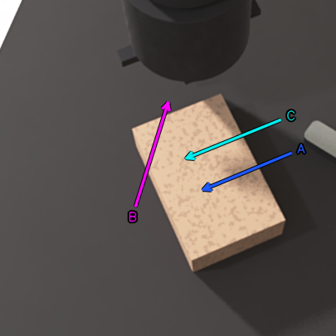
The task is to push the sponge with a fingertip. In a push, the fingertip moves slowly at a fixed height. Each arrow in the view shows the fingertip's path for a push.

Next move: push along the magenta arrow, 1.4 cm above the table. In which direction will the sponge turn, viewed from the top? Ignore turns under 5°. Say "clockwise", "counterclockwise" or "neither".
clockwise
